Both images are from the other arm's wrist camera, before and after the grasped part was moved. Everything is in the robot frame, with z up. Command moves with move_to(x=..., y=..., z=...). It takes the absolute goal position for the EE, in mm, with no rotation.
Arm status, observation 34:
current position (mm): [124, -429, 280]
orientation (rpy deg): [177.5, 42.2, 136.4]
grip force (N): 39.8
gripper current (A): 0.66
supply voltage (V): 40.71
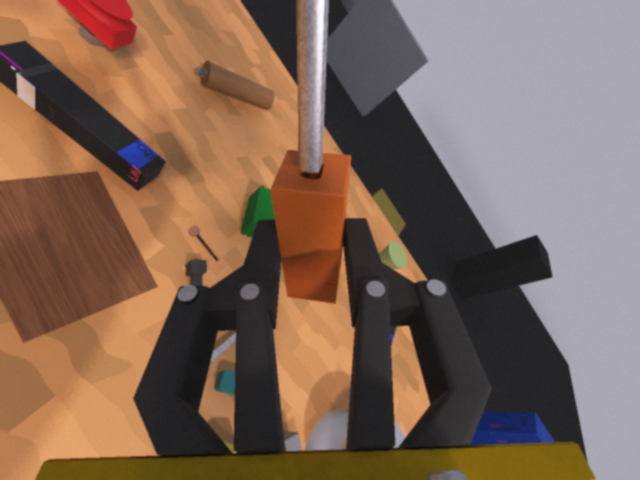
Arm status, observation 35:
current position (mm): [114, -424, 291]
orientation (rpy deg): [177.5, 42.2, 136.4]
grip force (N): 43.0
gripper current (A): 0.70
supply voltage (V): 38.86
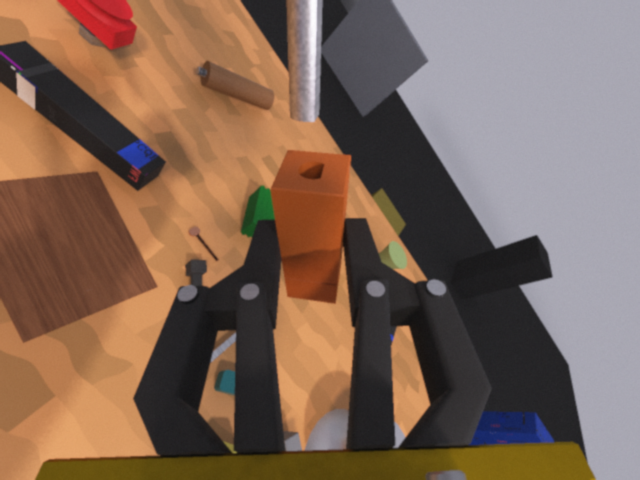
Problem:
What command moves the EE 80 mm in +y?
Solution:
move_to(x=114, y=-344, z=291)
